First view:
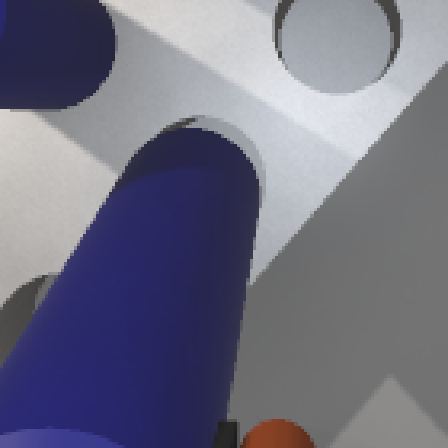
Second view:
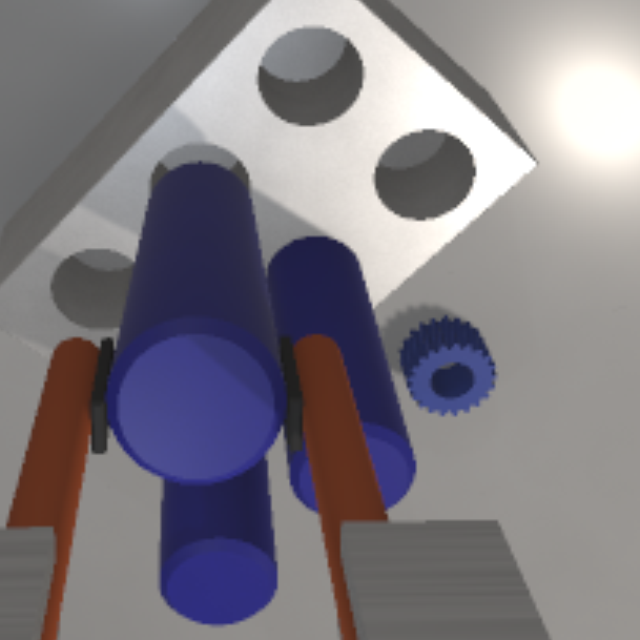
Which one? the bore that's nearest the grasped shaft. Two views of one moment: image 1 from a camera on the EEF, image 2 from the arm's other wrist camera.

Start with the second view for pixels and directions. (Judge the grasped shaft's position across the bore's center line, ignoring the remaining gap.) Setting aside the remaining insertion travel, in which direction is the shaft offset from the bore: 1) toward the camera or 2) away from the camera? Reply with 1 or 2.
1
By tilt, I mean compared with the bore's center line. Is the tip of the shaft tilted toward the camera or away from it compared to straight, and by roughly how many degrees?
Away from the camera, 14°
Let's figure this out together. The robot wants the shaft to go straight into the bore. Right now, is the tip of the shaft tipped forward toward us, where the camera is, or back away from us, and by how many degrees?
Back away from us, 14 degrees.
